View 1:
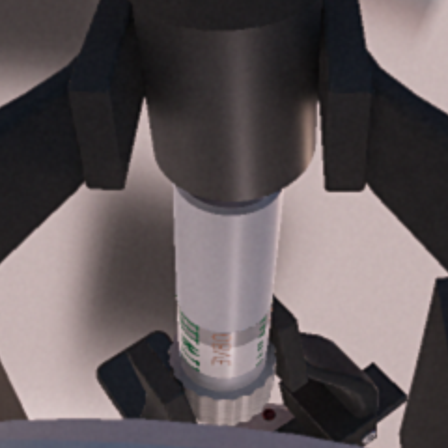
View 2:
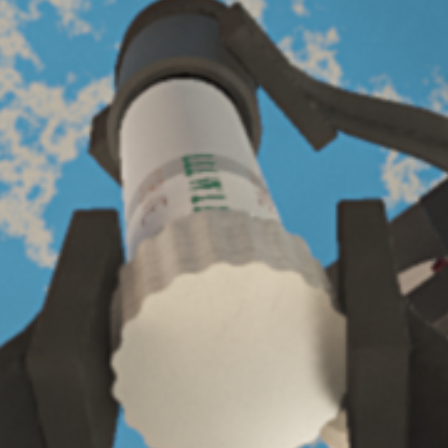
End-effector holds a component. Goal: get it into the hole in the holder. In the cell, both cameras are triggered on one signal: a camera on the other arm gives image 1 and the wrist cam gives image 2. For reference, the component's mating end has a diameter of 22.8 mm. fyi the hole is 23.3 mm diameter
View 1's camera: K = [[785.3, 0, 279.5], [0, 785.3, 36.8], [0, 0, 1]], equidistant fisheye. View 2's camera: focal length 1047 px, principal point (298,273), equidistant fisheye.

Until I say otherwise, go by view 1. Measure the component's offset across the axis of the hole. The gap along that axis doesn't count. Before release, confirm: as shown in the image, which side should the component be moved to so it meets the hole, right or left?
Right
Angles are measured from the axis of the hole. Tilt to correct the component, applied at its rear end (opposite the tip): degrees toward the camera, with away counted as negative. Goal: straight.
-2.6°
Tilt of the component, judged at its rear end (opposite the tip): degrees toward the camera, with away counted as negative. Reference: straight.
2.6°
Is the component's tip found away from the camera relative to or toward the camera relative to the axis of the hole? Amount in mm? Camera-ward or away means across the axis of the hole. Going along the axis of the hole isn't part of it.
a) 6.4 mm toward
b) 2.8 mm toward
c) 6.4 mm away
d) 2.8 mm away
d
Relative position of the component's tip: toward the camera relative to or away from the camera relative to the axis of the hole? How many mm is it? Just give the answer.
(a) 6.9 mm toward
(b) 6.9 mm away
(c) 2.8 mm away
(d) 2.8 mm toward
c
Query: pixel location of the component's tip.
(229,171)
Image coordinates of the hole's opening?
(234,139)
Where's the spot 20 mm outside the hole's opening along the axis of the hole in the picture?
(238,208)
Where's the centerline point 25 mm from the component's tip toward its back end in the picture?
(226,250)
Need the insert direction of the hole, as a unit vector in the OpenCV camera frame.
[0.00, -0.80, -0.61]
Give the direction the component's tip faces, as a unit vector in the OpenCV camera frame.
[0.07, -0.82, -0.56]
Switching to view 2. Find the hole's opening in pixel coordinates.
(184,131)
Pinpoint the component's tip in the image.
(181,136)
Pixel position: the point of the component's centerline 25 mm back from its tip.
(191,185)
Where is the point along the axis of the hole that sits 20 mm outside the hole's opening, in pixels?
(183,167)
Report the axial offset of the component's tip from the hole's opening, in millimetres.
11.6 mm
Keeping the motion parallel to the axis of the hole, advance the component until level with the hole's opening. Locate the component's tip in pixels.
(181,116)
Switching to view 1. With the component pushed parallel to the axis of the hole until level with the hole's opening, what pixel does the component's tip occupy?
(226,129)
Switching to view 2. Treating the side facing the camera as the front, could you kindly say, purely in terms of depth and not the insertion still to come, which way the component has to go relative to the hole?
Toward the back
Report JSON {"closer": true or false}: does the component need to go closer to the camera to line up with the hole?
{"closer": false}
